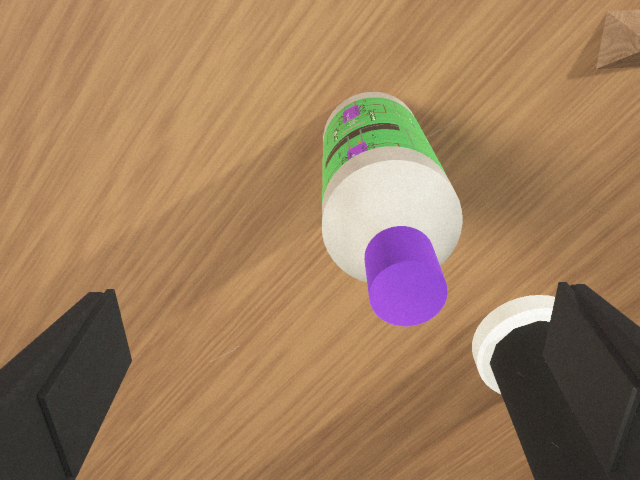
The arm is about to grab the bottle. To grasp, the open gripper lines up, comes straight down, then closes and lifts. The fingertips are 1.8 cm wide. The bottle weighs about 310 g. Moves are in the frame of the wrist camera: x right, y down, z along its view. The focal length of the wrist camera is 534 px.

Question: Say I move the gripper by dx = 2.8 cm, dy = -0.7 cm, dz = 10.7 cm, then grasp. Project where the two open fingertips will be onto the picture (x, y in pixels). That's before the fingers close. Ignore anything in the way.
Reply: [292, 263] and [502, 259]

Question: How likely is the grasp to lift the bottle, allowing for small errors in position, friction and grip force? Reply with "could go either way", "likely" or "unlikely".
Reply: likely
